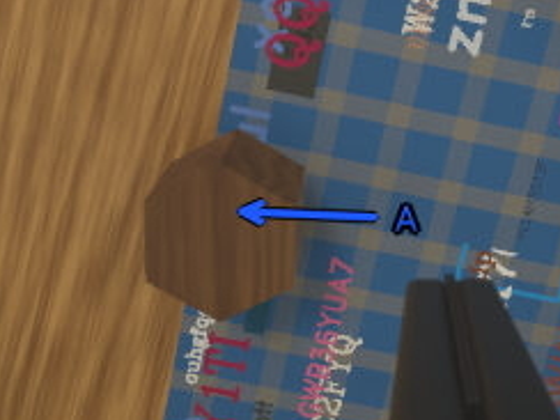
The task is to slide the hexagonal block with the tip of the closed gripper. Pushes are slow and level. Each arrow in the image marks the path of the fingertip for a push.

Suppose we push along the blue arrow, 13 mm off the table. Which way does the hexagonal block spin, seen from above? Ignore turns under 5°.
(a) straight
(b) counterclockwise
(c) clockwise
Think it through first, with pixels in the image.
The push goes from (374, 217) to (242, 211).
In the image, it goes mostly left.
The center of mass is at (229, 221). Projected to the push's height, it's at (232, 213).
The push's line passes through the center of mass.
Pushing left, through the center of mass, slides it with almost no turn.
Answer: a
